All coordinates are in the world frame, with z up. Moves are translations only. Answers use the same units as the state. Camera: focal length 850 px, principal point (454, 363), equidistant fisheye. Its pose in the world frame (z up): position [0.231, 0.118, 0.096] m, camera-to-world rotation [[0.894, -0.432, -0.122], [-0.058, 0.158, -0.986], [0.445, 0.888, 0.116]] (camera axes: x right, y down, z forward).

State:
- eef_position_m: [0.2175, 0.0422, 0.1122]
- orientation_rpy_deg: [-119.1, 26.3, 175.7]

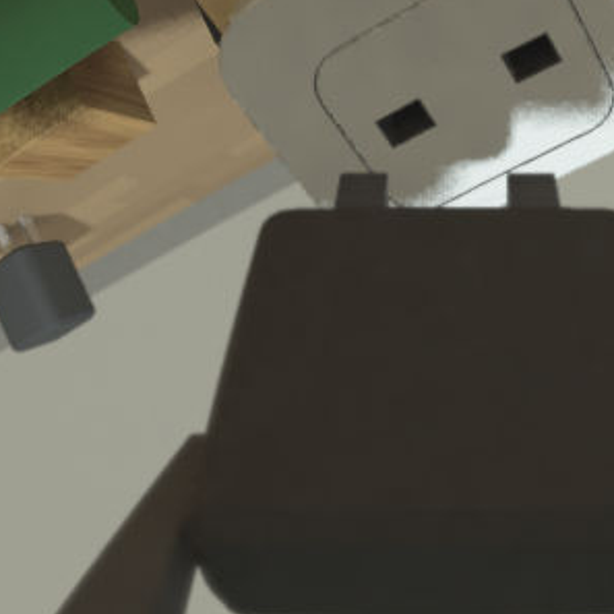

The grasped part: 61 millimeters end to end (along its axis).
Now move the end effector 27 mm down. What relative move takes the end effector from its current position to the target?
[0.0000, 0.0000, -0.0270]
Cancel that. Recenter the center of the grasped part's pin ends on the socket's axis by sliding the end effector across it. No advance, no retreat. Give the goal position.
[0.2232, 0.0435, 0.1116]
